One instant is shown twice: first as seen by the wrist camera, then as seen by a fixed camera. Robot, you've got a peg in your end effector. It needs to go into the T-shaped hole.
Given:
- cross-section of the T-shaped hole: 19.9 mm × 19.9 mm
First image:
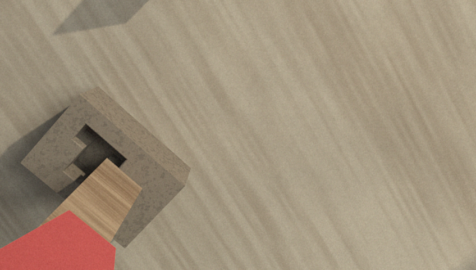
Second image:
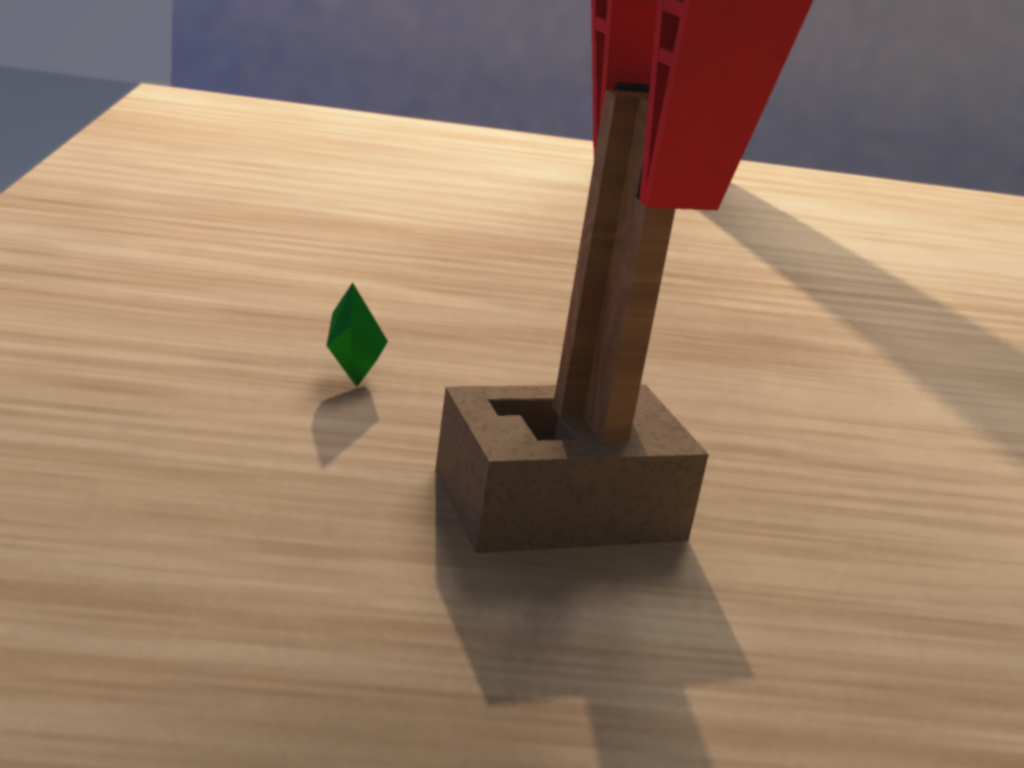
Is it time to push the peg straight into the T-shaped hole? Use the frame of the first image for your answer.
Not yet. Shift the peg 0.0071 m left and 0.0113 m up in the image. Then guide it straight in.
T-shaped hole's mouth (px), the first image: (89, 160)
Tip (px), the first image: (110, 189)
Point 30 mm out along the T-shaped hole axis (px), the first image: (58, 188)
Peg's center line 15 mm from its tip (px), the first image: (98, 204)
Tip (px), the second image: (601, 423)
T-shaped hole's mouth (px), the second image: (542, 418)
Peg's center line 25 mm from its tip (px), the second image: (620, 322)
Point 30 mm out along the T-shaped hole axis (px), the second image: (563, 294)
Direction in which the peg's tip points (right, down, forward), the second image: [-0.14, 0.90, 0.41]
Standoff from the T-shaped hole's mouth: 0.0001 m
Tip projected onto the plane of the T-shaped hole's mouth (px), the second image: (601, 424)
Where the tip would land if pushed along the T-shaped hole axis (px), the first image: (110, 189)
